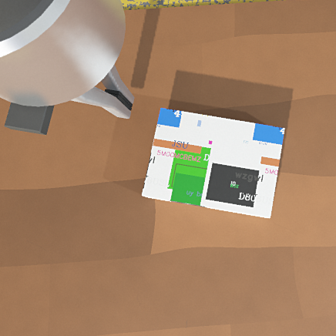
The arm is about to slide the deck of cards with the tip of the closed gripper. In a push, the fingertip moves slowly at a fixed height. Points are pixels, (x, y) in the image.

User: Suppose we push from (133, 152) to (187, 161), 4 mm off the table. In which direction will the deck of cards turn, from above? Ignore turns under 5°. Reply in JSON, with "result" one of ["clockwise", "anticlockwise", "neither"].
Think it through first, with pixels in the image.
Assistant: In the image, it goes mostly right.
The center of mass is at (215, 163).
The push's line passes through the center of mass.
Pushing right, through the center of mass, slides it with almost no turn.
Answer: {"result": "neither"}
